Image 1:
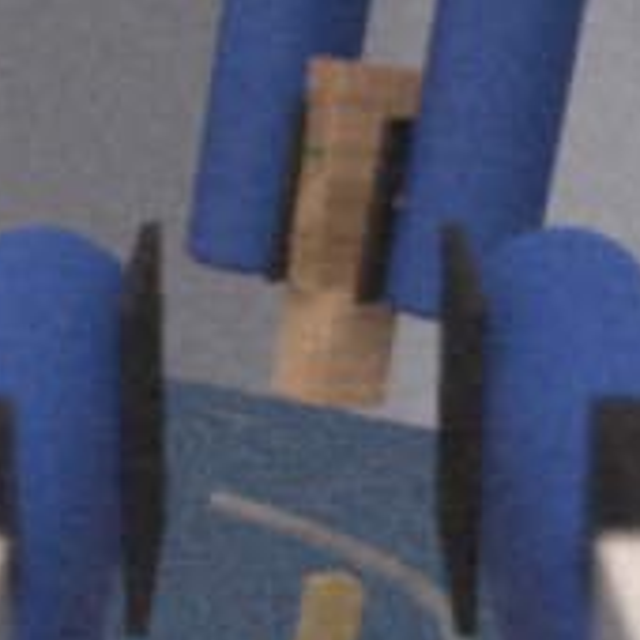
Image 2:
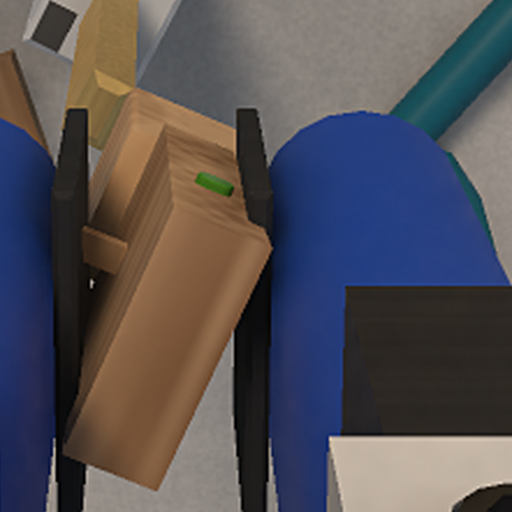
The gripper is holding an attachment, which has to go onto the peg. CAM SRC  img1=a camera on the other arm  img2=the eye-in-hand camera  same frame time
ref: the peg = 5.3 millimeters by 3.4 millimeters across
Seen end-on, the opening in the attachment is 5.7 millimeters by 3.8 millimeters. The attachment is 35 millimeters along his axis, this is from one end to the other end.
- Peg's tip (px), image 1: [336, 575]
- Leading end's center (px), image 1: [327, 398]
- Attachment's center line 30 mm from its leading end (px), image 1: [372, 111]
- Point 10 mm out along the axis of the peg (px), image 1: [351, 484]
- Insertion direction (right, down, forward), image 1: [-0.16, 0.96, 0.22]
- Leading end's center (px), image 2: [156, 174]
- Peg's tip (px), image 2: [97, 112]
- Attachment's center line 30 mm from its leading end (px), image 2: [163, 323]
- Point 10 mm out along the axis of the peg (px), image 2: [93, 146]
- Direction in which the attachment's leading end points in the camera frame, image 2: [-0.01, -0.32, 0.95]
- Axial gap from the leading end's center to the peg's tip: 18.2 mm
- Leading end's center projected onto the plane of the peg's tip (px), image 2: [156, 109]
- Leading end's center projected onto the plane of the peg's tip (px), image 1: [299, 564]
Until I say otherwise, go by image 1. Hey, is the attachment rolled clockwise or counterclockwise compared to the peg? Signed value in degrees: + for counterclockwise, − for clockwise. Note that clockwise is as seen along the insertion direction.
4
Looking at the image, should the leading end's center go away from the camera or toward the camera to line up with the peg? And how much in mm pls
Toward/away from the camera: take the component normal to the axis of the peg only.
Toward, 1.5 mm
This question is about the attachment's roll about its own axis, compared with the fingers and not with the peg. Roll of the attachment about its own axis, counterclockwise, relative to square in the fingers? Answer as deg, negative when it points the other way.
-24
